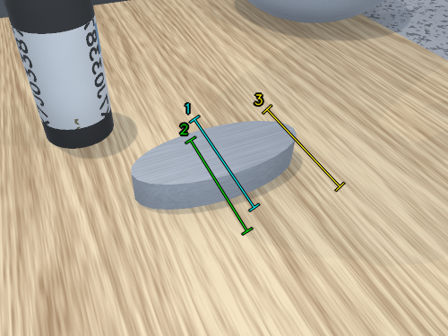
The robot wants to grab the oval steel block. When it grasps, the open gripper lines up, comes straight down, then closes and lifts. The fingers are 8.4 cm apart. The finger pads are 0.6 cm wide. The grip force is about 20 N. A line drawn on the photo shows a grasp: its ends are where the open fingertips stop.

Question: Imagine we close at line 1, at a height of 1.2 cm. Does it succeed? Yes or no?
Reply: Yes
